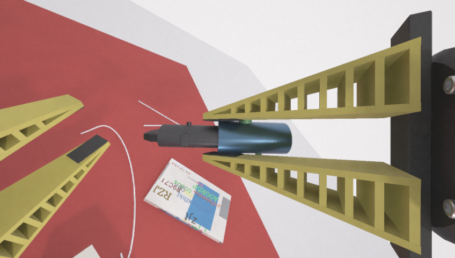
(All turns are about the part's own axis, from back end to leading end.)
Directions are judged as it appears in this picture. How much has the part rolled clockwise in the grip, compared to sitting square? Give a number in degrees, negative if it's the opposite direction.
-10.0
